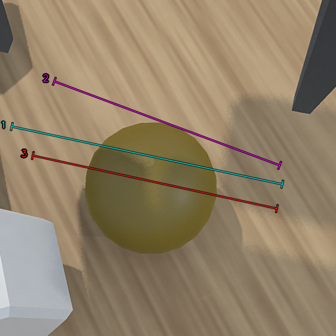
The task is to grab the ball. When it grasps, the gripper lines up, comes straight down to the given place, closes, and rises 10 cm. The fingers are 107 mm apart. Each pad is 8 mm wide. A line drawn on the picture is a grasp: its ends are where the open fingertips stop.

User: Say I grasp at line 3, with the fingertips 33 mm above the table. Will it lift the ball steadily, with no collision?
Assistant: Yes
